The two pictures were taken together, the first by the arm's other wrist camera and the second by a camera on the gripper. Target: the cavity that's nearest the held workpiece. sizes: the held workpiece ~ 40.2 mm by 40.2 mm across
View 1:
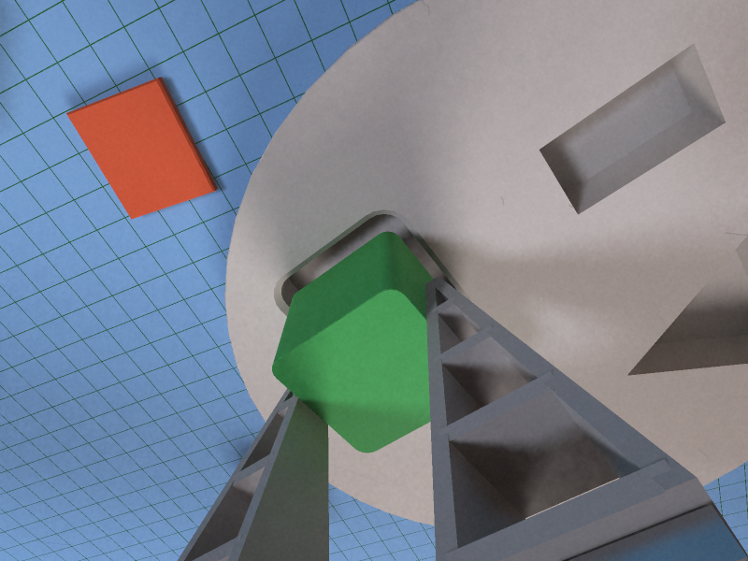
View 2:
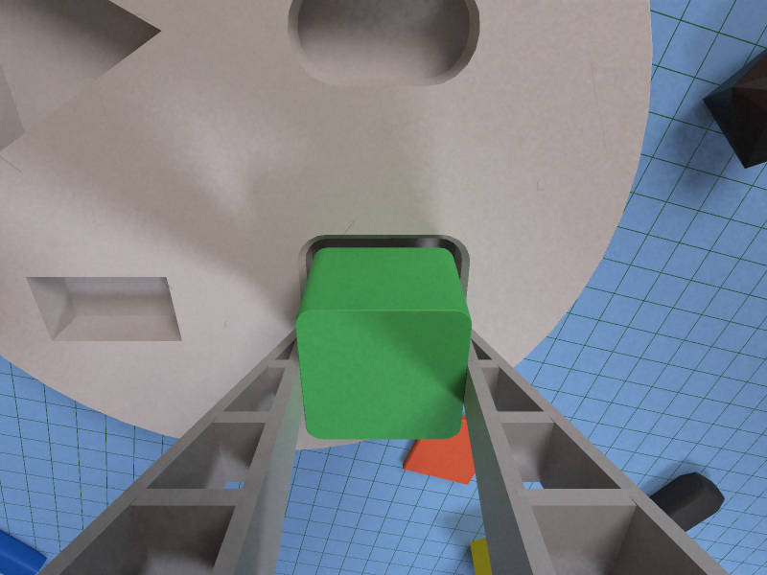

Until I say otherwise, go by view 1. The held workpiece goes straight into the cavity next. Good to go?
Yes. It's lined up and straight, so guide it straight in.
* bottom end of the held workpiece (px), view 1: (377, 309)
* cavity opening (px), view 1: (374, 304)
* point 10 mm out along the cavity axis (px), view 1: (374, 322)
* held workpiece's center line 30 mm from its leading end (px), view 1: (377, 371)
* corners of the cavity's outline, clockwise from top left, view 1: (270, 292), (389, 207), (475, 315), (362, 383)
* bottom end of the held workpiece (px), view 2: (383, 308)
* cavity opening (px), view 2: (383, 310)
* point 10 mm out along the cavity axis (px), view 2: (383, 328)
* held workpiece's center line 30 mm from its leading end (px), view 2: (383, 371)
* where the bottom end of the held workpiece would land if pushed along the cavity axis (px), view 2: (383, 306)
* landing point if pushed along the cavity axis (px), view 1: (377, 307)
